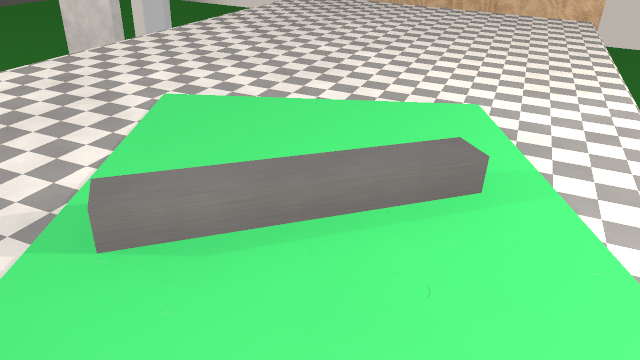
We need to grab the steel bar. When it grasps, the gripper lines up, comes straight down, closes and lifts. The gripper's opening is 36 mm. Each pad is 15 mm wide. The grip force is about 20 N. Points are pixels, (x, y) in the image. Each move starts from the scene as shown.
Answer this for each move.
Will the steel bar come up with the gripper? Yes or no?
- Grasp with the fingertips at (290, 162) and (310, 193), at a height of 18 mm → Yes
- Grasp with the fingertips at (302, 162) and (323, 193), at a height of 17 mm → Yes
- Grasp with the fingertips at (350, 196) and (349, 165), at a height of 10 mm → No
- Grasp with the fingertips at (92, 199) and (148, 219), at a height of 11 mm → No
